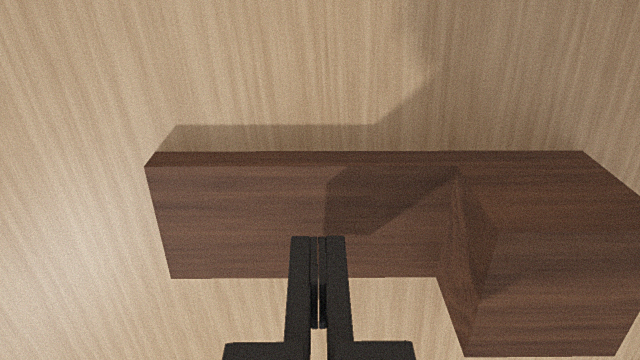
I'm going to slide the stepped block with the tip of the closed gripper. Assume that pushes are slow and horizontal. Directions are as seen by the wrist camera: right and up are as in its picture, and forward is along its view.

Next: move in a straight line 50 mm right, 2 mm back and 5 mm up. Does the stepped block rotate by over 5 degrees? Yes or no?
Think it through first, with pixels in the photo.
The push goes from (318, 259) to (488, 245).
In the photo, it goes mostly right.
The center of mass is at (445, 237). Projected to the push's height, it's at (450, 249).
The push's line passes through the center of mass.
Pushing right, through the center of mass, slides it with almost no turn.
Answer: No
